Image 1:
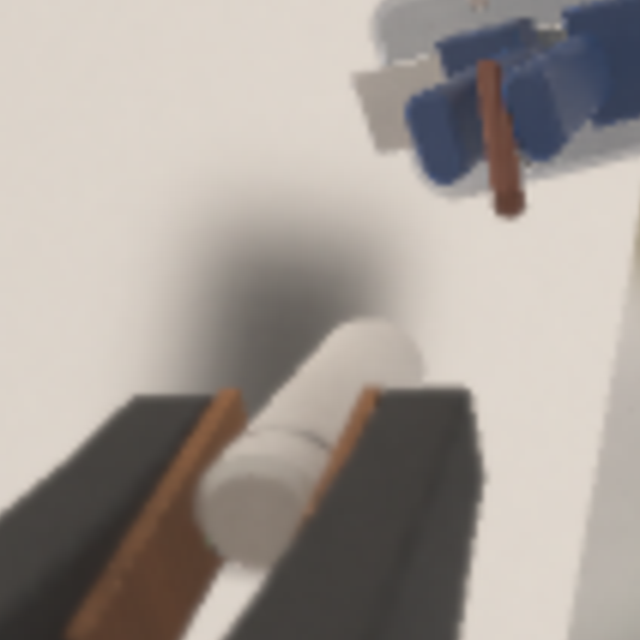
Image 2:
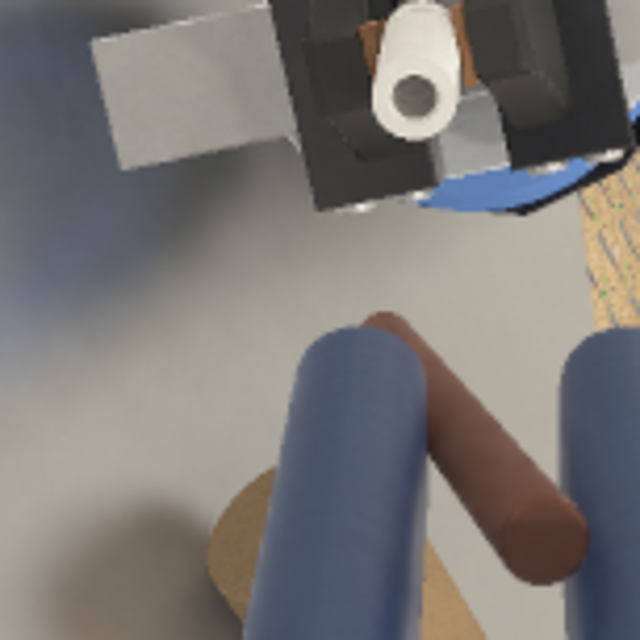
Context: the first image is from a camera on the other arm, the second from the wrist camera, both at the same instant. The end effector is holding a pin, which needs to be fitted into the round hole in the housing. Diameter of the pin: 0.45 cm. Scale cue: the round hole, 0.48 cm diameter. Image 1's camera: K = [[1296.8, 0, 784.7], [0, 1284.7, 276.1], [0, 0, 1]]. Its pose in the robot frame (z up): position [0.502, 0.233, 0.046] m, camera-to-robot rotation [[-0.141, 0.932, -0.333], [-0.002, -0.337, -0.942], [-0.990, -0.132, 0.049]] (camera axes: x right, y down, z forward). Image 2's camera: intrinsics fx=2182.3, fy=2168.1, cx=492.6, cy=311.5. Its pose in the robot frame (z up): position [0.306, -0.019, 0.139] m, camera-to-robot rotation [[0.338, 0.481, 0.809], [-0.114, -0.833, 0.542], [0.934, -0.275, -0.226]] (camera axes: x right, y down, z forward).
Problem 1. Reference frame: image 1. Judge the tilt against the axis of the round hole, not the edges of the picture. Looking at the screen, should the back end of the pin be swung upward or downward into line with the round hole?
downward

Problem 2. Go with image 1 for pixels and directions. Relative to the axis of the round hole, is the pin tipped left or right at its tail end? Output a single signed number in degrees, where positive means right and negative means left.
-12

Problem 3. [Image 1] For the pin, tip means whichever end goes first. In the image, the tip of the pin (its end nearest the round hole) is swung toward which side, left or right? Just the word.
right

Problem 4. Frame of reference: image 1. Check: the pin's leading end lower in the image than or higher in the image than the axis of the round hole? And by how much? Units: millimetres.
Lower, 1.9 mm

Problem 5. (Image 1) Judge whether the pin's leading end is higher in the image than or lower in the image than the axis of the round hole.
Lower
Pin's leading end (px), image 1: [510, 205]
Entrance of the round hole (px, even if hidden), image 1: [372, 366]
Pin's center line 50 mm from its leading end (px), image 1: [492, 92]
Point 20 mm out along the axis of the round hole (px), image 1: [426, 296]
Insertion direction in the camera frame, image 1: [0.03, 0.30, -0.95]
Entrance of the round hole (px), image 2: [414, 98]
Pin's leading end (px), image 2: [384, 339]
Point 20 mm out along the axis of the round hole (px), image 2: [407, 151]
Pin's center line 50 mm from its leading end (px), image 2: [498, 484]
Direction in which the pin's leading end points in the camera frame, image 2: [-0.17, -0.15, 0.97]
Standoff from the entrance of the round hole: 65.4 mm
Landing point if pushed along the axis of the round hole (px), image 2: [413, 116]
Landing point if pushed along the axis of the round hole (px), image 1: [381, 386]

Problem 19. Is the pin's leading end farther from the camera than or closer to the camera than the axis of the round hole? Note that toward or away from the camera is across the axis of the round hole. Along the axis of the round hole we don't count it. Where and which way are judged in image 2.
Farther
